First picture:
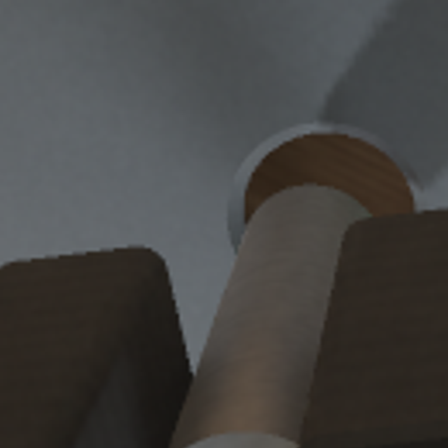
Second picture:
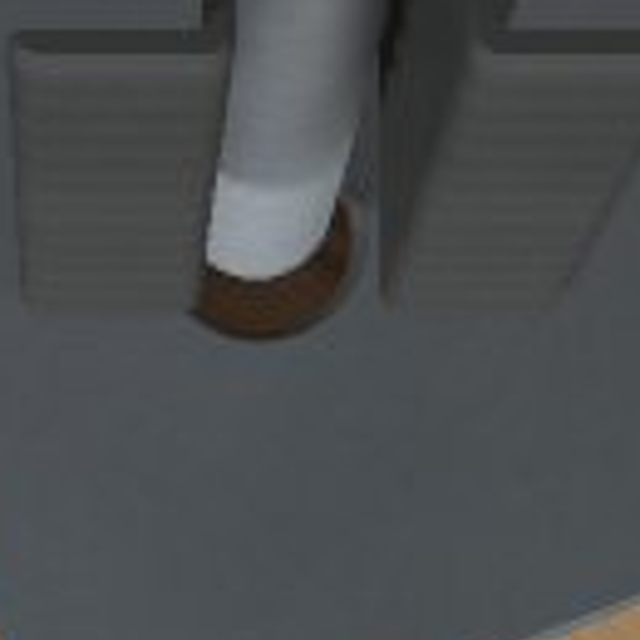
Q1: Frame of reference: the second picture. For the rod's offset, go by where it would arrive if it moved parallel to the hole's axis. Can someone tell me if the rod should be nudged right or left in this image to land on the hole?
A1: It should be nudged right.

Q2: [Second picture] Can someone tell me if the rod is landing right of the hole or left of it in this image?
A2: It's landing left of it.

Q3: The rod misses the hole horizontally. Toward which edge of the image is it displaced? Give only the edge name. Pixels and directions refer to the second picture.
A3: left
